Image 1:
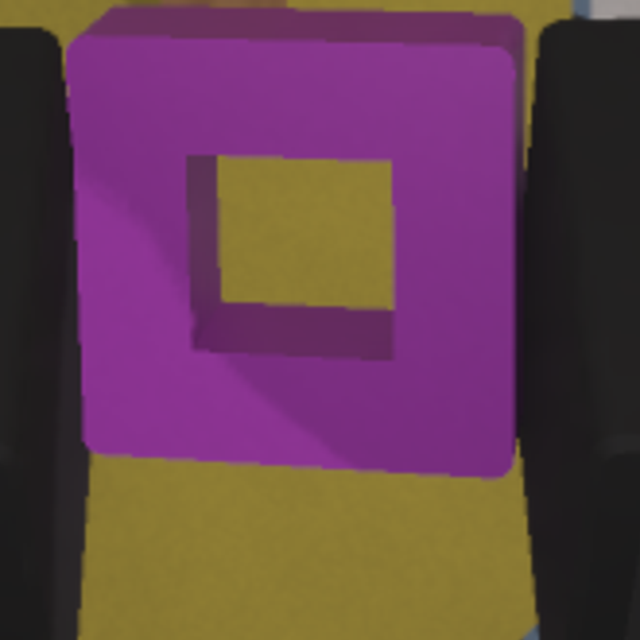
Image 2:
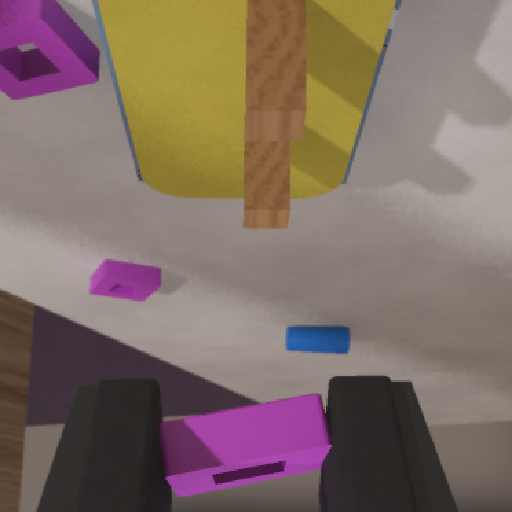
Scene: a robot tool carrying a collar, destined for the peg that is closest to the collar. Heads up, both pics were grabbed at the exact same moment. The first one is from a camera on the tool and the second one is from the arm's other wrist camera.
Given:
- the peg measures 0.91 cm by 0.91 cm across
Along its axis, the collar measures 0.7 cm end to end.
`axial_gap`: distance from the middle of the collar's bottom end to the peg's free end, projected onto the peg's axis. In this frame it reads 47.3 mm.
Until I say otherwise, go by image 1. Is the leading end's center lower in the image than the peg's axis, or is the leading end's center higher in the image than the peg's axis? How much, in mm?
0.1 mm lower

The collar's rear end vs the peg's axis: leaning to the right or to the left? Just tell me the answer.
Left

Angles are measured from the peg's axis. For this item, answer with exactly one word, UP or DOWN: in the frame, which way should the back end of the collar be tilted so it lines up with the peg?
UP

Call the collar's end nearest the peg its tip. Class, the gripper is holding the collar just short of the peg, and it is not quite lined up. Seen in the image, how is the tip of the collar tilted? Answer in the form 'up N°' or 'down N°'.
up 3.0°

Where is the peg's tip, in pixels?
[224, 39]

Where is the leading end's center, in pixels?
[314, 213]

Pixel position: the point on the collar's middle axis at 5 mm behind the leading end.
[297, 244]

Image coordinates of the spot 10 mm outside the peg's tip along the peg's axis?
[223, 67]

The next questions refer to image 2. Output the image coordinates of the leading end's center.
[239, 424]

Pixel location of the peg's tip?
[274, 126]

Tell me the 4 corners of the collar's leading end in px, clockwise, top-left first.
[155, 423], [321, 391], [309, 425], [171, 452]

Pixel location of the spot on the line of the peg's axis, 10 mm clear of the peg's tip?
[274, 185]

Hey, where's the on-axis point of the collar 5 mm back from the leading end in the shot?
[246, 458]

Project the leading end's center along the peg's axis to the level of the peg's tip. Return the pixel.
[242, 126]

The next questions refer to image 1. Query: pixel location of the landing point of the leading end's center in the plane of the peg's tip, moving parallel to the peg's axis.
[293, 40]

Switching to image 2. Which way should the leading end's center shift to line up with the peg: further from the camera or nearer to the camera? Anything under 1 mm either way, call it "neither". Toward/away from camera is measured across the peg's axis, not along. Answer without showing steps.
neither

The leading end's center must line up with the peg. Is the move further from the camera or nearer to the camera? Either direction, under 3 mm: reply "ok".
ok

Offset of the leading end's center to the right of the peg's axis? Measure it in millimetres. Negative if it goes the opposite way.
-5.0

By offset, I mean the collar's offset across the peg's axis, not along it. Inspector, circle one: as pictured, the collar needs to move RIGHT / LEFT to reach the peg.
Right
